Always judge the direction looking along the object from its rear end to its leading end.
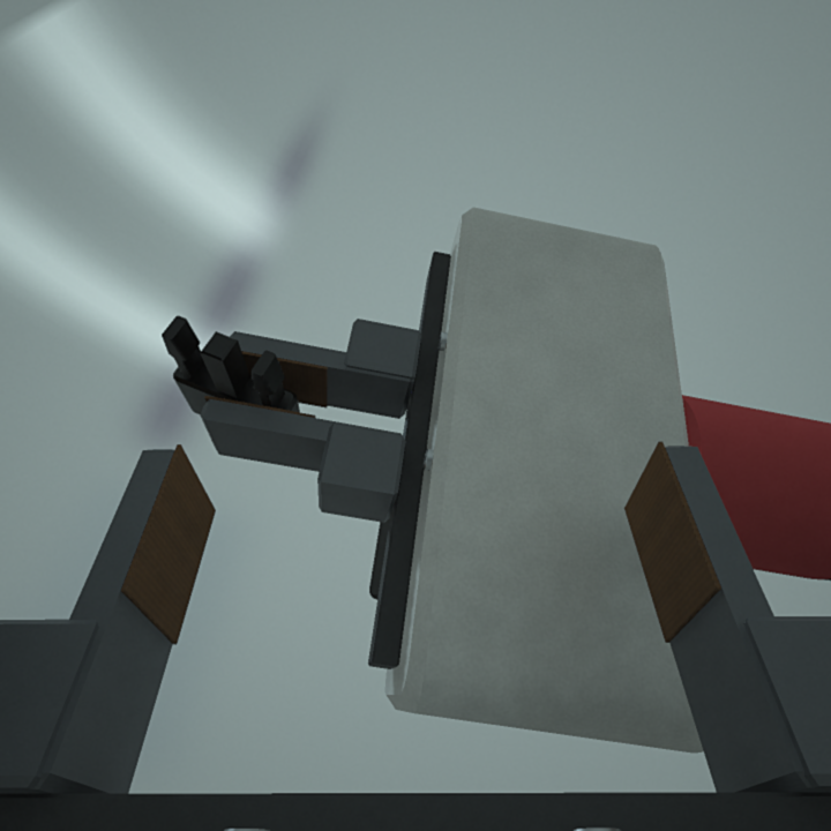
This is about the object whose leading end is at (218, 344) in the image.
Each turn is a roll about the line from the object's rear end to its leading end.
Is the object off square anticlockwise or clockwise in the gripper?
anticlockwise
